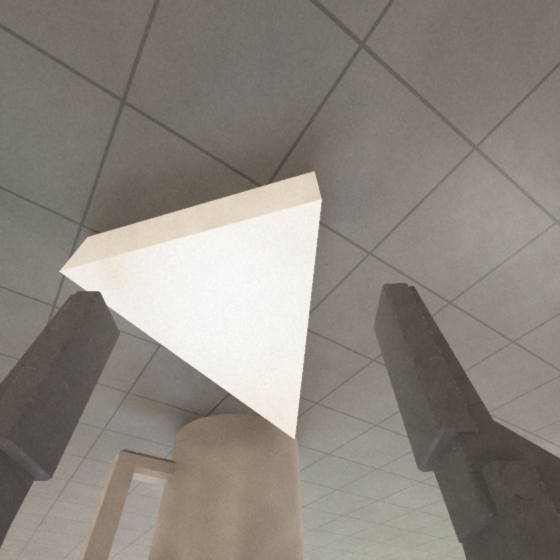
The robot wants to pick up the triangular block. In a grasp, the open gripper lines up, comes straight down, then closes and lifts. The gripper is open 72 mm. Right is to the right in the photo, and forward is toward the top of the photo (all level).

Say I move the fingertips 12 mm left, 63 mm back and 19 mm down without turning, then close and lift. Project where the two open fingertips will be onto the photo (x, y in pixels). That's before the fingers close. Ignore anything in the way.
[147, 386] and [313, 382]

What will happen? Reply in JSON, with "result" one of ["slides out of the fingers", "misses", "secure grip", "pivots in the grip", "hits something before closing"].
{"result": "secure grip"}

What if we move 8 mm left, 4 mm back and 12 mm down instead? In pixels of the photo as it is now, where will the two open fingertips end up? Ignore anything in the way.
[104, 293] and [338, 287]
